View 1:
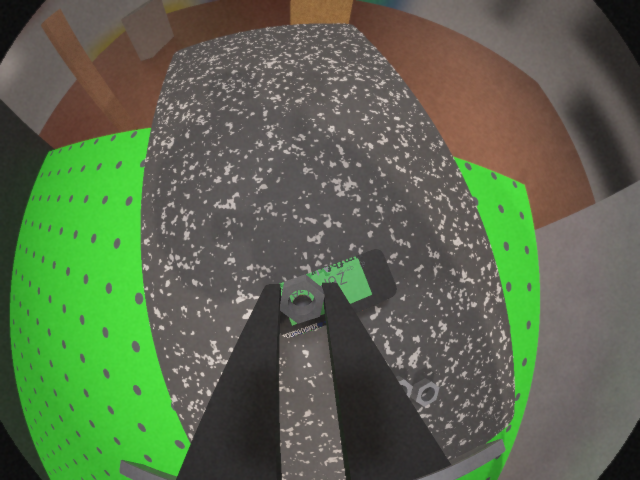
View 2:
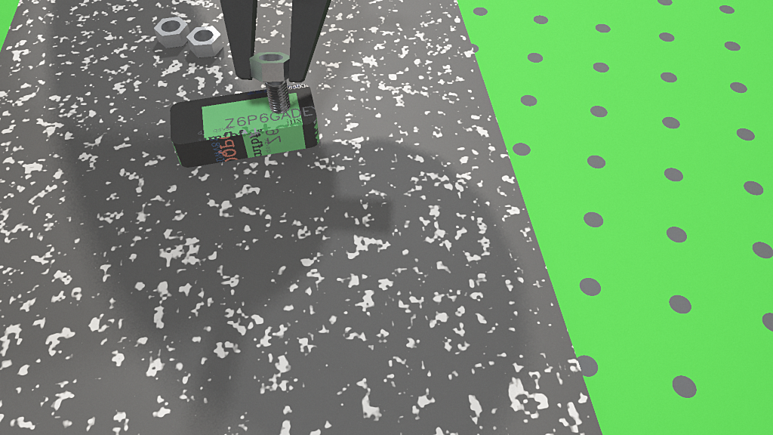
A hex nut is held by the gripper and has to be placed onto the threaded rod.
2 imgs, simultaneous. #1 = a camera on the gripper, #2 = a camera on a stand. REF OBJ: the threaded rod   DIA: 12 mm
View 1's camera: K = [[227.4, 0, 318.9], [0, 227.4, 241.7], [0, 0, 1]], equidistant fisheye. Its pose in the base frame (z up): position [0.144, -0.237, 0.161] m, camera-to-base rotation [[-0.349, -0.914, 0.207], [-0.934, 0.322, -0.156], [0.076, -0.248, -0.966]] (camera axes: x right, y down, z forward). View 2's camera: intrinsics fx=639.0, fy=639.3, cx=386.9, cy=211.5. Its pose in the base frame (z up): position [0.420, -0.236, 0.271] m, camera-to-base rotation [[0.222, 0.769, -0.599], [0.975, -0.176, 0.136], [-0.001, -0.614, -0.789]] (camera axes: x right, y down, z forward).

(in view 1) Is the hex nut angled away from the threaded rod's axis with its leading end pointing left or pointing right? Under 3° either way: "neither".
neither
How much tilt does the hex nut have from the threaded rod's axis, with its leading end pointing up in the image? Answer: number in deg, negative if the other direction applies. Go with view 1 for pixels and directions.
+22
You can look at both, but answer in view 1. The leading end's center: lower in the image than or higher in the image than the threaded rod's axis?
higher
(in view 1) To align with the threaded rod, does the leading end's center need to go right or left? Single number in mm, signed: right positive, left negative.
+0.5
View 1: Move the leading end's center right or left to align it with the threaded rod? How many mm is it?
right, 0.5 mm
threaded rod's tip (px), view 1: (302, 305)
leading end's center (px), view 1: (301, 294)
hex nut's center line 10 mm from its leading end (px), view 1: (301, 302)
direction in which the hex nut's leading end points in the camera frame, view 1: [-0.08, -0.13, 0.99]
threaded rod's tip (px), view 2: (275, 78)
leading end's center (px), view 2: (272, 76)
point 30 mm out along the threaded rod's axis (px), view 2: (266, 32)
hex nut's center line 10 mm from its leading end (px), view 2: (271, 57)
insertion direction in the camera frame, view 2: [0.00, 0.61, 0.79]
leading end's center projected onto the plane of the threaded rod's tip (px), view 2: (273, 85)
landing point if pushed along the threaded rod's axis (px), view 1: (301, 295)
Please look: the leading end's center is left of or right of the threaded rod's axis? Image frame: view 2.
left
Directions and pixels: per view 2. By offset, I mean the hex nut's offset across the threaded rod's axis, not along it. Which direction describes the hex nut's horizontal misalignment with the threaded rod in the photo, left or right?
Left
